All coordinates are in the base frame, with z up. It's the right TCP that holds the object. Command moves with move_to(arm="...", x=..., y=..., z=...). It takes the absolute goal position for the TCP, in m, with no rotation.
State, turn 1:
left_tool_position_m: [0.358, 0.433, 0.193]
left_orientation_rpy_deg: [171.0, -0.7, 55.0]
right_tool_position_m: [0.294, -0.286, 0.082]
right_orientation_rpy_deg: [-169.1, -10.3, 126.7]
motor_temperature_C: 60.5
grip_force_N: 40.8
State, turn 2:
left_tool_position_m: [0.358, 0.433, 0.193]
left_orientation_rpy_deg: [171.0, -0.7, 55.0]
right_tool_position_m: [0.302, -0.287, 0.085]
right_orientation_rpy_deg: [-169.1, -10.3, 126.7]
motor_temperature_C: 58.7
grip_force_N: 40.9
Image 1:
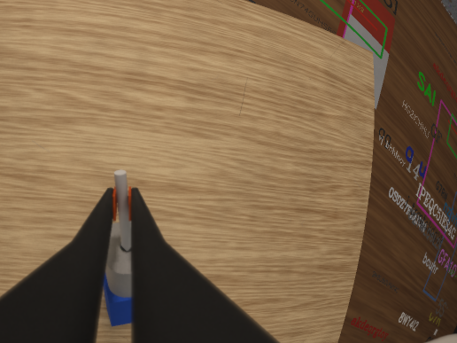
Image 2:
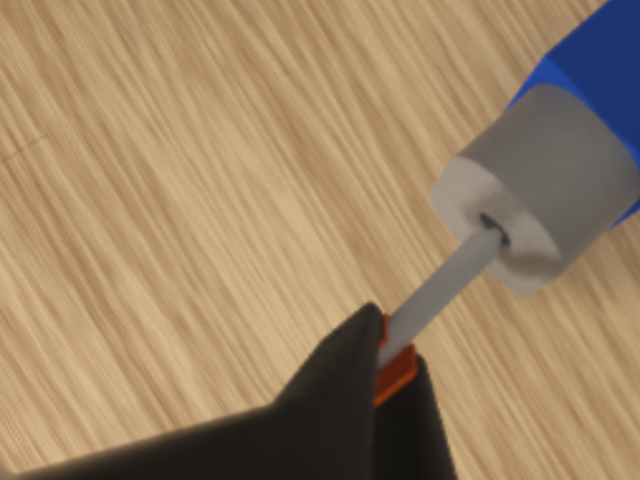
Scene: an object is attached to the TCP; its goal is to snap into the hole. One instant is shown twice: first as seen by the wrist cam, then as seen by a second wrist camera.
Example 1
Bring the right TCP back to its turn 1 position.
move_to(arm="right", x=0.294, y=-0.286, z=0.082)
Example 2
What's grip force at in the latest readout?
40.9 N
